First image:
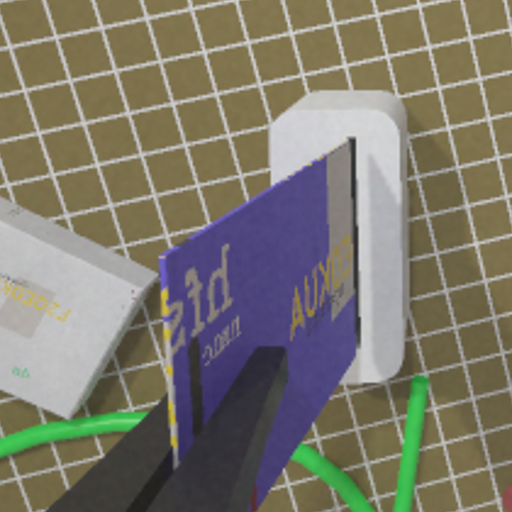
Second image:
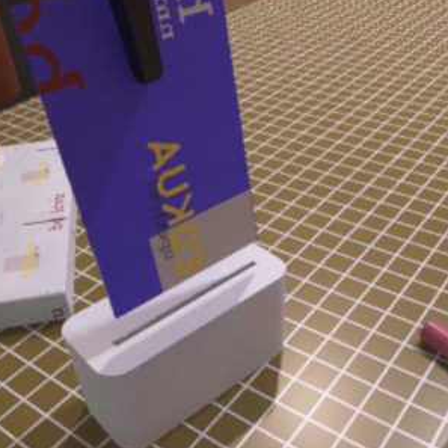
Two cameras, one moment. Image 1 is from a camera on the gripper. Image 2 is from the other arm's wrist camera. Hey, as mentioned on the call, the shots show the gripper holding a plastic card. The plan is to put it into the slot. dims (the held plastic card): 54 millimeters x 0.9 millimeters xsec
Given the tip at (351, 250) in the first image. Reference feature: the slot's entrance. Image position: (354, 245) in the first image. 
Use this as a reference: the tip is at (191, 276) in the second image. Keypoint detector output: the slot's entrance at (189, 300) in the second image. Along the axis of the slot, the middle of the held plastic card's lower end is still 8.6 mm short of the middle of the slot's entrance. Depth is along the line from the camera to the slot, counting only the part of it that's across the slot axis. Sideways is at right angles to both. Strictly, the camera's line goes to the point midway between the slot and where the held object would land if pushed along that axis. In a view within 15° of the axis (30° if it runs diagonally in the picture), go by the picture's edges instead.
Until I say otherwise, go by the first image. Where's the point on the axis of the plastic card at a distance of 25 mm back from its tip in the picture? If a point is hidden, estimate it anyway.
(317, 287)
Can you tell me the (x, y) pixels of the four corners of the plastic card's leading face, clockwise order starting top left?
(346, 145), (350, 145), (356, 350), (352, 350)
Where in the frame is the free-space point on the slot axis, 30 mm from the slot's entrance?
(338, 288)
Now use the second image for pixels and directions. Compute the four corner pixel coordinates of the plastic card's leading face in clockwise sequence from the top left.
(118, 316), (253, 241), (255, 242), (120, 317)
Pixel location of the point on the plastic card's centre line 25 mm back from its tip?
(174, 200)
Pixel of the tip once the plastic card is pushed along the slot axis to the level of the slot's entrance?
(194, 298)
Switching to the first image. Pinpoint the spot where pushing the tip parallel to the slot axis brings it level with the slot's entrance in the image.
(355, 239)
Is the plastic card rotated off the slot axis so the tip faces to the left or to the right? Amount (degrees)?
Right, 9°
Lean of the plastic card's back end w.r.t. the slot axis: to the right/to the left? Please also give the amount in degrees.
Left, 9°
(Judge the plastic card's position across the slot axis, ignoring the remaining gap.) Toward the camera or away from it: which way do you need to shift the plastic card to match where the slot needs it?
Away
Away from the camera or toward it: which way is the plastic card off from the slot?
toward
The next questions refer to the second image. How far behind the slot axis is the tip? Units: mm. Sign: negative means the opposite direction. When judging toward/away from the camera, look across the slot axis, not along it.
1
